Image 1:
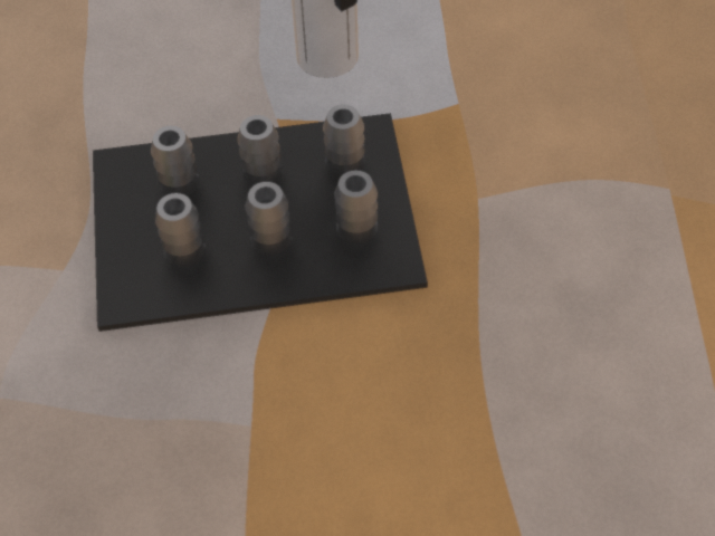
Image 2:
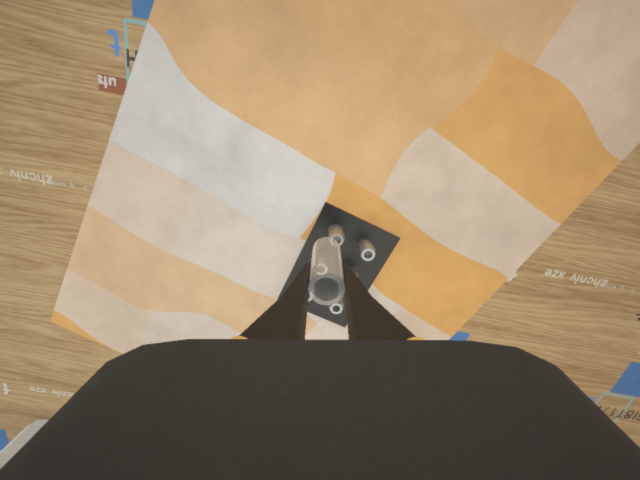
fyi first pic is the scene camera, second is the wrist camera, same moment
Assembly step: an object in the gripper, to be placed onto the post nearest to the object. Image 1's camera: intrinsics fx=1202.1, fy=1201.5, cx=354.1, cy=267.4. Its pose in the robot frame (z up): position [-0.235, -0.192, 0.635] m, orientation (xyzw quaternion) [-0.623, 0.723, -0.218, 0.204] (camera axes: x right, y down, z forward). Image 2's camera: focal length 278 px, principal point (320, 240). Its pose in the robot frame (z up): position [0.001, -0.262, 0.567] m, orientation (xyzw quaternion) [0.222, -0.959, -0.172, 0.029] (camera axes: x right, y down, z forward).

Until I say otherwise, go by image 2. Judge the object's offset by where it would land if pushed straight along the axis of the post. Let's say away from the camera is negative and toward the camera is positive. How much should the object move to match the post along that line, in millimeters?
-1 mm
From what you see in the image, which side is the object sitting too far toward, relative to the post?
The left
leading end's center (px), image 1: (327, 56)
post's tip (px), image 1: (343, 116)
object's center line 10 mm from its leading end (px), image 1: (325, 26)
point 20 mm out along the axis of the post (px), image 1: (340, 60)
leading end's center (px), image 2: (326, 249)
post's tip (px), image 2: (336, 240)
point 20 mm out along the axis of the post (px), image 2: (337, 252)
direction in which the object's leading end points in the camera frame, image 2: [0.02, -0.34, 0.94]
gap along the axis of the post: 16 mm
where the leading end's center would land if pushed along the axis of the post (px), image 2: (326, 239)
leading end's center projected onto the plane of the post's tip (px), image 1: (330, 101)
